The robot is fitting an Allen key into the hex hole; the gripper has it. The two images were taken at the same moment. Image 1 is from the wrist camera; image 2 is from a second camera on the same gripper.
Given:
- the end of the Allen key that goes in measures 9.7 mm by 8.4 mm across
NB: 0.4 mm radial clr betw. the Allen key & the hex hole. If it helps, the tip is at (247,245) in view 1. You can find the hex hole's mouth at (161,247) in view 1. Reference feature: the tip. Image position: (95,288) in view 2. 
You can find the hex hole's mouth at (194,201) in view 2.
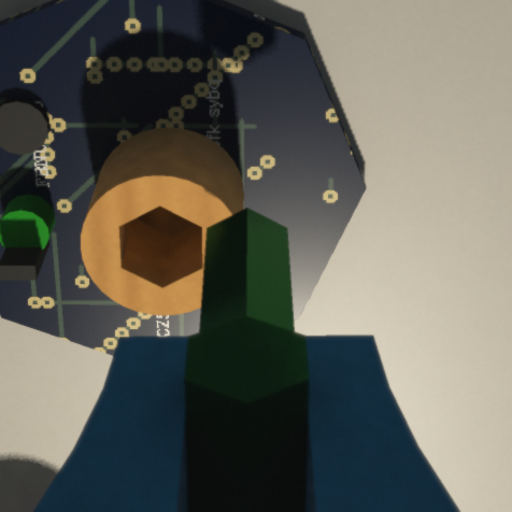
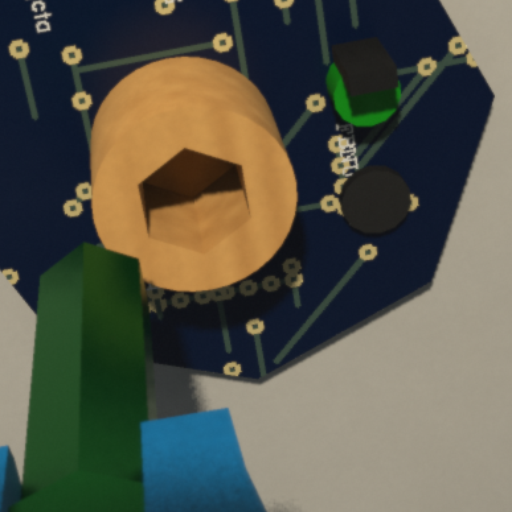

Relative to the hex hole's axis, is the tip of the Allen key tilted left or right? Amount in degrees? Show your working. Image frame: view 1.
Tip at (247,245)
30 mm back along its center line: (246,444)
If it were straight, that would be at (240,442)
The difference has a component of 6.4 px right
At about 12.72 px/mm, that's 6.4 / 12.72 = 0.5 mm
Its tail end leans asin(0.5 / 30) = 1° that way, so its tip points left
So: 1 degree left
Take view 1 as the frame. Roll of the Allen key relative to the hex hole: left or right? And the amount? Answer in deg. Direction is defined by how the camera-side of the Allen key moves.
0 degrees
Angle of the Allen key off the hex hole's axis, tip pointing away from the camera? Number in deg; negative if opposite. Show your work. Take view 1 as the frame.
If it were straight, the Allen key would be seen about 31° from end-on
It's seen about 31° from end-on
Its tail end leans 31 - 31 = 0°
So: 0
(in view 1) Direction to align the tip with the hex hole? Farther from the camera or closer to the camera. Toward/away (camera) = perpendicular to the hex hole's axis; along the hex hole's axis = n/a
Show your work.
View 1: tip at (247,245), hex hole at (161,247)
View 2: tip at (95,288), hex hole at (194,201)
Let g be the gap along the axis, d the offset away from view 1's camera, and s the offset to the right in view 1
s ≈ 9.2 mm
In view 1 it looks -1.7 mm out along the axis: 0.52 g + 0.85 d - 0.06 s = -1.7
In view 2 it looks 5.6 mm out along the axis: 0.44 g - 0.89 d - 0.1 s = 5.6
Solving: g = 5.4 mm, d = -4.7 mm
So: farther
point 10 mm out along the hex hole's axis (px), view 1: (152,298)
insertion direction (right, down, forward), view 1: [-0.01, -0.38, 0.92]
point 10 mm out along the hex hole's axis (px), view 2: (205,256)
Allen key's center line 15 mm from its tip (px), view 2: (94,389)
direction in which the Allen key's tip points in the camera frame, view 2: [-0.03, -0.39, 0.92]
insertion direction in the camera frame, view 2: [-0.05, -0.39, 0.92]
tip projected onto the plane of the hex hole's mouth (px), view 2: (94,257)
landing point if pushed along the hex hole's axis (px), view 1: (247,219)
